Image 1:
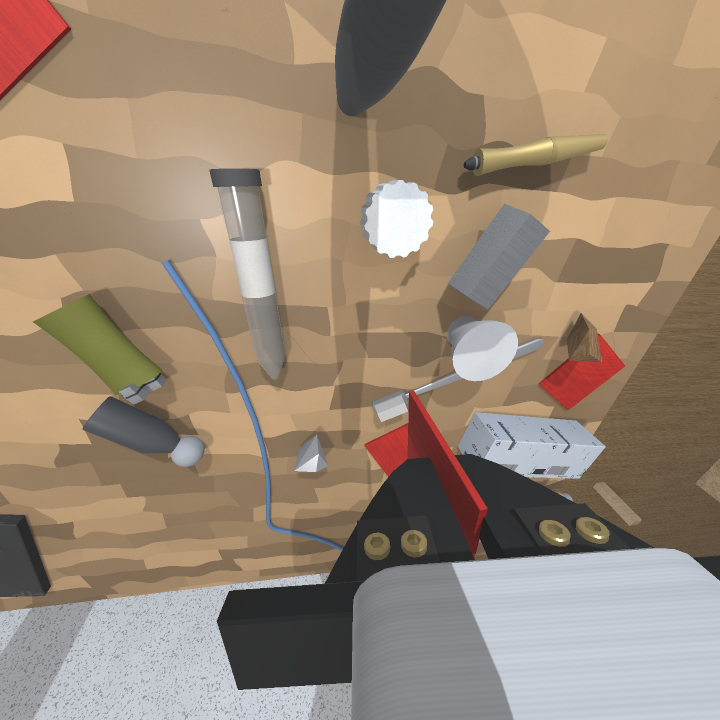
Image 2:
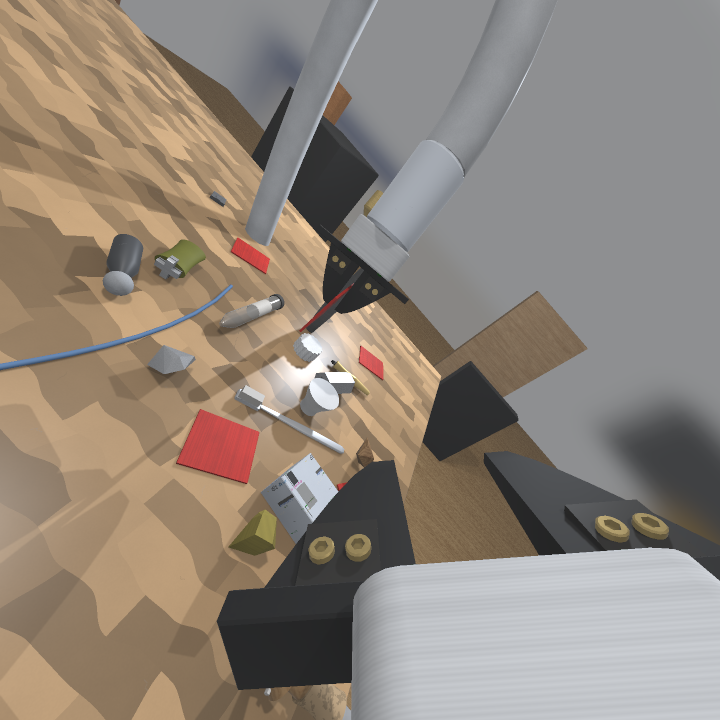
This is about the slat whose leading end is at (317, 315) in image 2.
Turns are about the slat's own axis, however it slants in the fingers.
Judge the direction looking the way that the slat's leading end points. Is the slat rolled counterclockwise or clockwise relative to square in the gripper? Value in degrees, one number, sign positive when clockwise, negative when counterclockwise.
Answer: -10.6
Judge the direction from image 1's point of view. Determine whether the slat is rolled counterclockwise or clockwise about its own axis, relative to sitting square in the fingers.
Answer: Counterclockwise
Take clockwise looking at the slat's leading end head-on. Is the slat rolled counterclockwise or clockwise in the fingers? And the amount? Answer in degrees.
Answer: 10.6 deg clockwise
